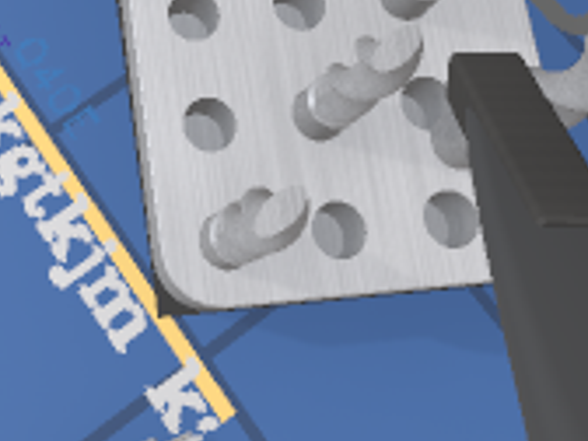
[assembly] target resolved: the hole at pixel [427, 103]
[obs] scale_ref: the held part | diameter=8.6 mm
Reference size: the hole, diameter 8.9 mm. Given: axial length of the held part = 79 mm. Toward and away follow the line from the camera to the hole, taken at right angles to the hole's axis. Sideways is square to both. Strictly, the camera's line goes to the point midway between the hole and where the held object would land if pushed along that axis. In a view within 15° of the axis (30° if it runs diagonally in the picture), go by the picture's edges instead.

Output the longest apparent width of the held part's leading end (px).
48 px

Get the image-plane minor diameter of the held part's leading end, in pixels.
42 px

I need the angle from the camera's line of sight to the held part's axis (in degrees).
17 deg

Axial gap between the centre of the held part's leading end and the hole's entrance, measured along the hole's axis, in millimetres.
16 mm

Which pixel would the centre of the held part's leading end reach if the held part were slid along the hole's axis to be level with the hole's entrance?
(432, 153)

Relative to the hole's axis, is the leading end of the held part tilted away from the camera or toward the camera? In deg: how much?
0 deg

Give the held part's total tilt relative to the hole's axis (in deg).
0 deg
